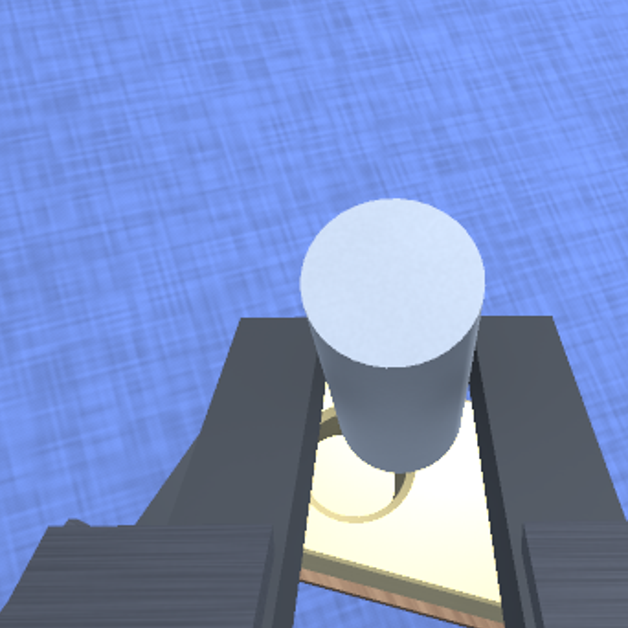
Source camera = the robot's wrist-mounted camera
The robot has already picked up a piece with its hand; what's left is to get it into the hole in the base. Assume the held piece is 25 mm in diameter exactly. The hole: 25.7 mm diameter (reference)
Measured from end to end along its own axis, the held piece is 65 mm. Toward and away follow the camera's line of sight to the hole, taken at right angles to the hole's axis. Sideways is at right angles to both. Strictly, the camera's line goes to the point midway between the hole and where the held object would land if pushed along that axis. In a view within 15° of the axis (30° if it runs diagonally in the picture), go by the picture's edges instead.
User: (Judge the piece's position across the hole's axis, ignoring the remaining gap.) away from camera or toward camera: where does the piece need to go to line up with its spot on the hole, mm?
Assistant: toward camera, 3 mm
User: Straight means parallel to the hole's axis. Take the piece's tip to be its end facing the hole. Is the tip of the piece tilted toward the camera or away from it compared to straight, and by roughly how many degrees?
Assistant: Away from the camera, 5°
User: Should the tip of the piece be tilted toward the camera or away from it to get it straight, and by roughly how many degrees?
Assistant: Toward the camera, 5°
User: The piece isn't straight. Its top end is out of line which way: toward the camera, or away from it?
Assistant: toward
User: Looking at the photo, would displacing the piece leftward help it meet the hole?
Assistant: Yes
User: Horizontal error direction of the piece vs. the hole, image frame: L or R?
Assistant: R
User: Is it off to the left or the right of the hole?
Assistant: right
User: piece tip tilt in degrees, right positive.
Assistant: 8
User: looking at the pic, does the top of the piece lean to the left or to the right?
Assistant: left
